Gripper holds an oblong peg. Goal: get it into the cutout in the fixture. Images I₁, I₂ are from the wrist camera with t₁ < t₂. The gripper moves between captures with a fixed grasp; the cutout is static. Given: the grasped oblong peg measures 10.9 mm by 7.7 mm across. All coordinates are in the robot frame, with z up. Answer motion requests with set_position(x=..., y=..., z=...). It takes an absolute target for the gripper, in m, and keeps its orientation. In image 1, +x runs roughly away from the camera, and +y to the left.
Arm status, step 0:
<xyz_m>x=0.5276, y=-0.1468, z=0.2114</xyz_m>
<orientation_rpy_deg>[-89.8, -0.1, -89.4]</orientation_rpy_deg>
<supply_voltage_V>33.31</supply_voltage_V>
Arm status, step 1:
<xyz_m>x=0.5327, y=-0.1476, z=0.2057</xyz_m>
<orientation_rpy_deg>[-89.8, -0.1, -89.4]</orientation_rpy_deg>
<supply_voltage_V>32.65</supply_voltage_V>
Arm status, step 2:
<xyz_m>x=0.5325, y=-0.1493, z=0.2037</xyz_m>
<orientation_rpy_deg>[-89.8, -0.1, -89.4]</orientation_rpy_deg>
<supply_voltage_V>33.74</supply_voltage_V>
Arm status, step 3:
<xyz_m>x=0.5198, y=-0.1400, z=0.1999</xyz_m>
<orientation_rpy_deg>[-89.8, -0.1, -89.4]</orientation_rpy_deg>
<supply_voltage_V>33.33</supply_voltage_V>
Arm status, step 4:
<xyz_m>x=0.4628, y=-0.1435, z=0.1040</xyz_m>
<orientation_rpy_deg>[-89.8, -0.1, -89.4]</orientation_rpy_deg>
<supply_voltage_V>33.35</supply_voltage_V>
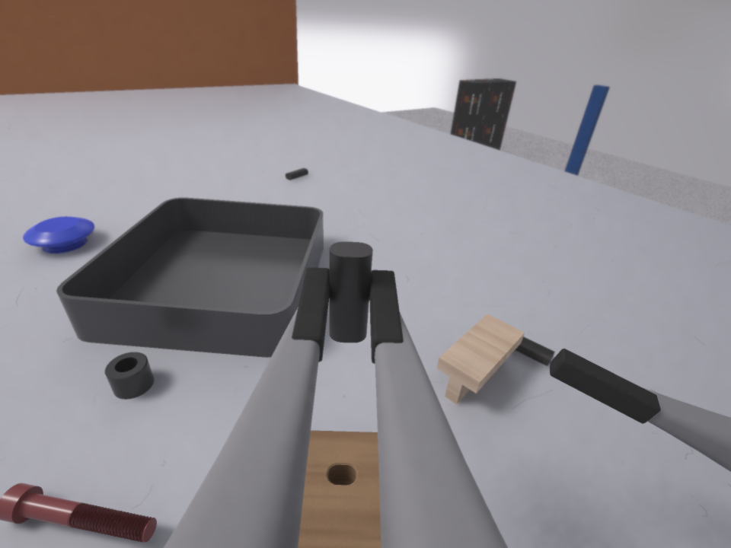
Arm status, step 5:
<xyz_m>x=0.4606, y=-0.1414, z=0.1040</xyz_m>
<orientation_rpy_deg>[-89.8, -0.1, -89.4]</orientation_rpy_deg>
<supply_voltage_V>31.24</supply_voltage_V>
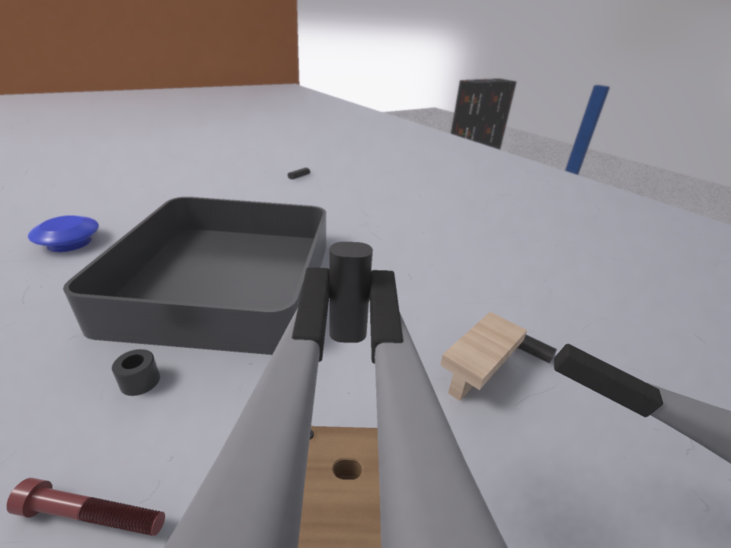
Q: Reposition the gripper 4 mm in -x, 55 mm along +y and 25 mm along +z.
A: set_position(x=0.4566, y=-0.0864, z=0.1290)
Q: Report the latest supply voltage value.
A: 31.24 V
